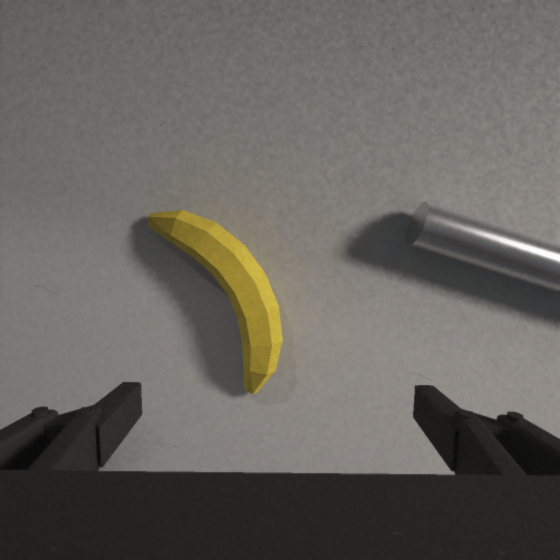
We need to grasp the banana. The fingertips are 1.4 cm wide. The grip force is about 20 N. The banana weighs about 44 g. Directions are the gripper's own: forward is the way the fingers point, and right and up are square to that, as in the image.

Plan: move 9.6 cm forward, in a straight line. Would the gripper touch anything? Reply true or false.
true

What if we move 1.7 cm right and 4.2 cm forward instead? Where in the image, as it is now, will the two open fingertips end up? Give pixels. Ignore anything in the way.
(205, 362) and (418, 364)

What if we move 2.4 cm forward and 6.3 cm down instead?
(164, 499) and (388, 501)

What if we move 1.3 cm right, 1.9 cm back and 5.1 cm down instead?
(162, 552) and (458, 555)

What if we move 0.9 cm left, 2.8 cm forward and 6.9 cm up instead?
(139, 225) and (381, 227)

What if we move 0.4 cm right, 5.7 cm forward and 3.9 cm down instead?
(187, 419) and (380, 421)

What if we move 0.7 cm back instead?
(134, 406) and (420, 410)

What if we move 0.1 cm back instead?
(140, 399) and (414, 402)

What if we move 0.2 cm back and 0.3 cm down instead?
(140, 407) and (415, 410)
